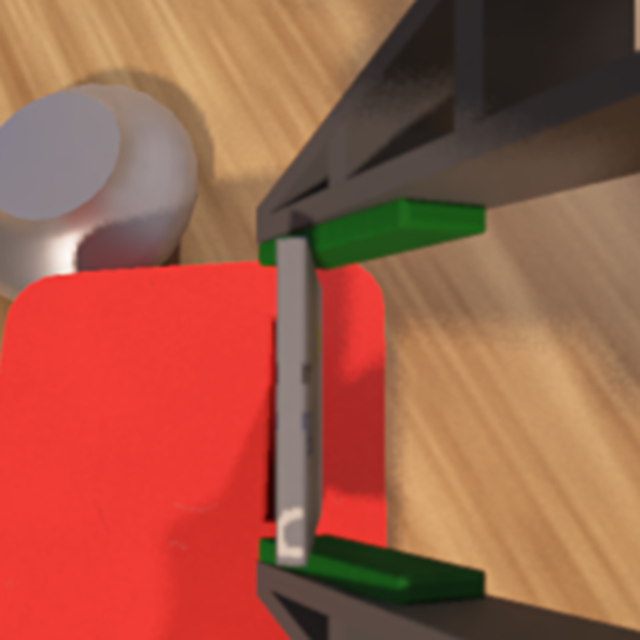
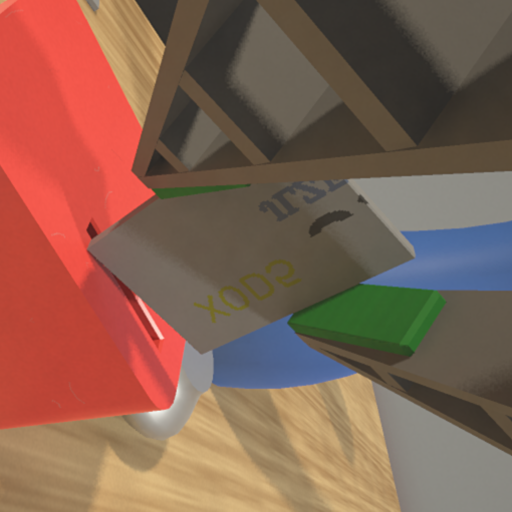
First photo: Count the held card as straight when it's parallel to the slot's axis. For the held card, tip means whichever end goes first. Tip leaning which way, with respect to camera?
Away from the camera.
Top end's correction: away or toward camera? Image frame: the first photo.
away
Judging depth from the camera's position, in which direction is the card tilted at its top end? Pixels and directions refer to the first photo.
Toward the camera's position
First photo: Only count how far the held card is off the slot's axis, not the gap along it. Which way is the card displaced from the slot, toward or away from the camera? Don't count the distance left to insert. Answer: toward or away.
toward
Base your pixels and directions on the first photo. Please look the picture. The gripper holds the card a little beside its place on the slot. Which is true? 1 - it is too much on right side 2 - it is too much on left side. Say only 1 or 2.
1
